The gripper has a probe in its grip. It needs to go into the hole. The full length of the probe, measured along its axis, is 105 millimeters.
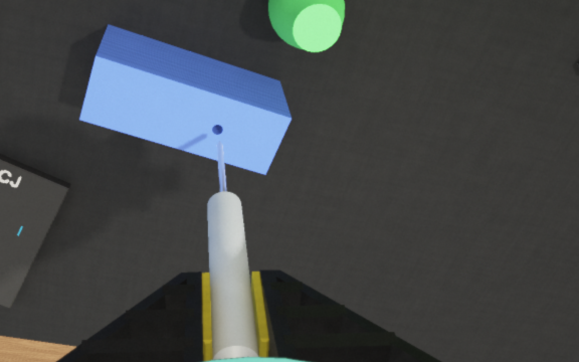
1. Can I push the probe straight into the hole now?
Yes. It's lined up and straight, so slide it straight in.

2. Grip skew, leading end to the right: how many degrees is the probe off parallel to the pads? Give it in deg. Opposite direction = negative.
0.1
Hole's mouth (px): [217, 129]
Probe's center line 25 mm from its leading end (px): [222, 177]
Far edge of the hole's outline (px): [217, 134]
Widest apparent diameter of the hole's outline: 11 px
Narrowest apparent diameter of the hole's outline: 10 px
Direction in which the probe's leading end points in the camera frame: [-0.02, -0.55, 0.84]
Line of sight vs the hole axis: 26.5°
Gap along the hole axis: 1.0 cm
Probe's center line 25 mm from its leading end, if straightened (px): [222, 177]
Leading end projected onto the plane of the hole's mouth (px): [218, 128]
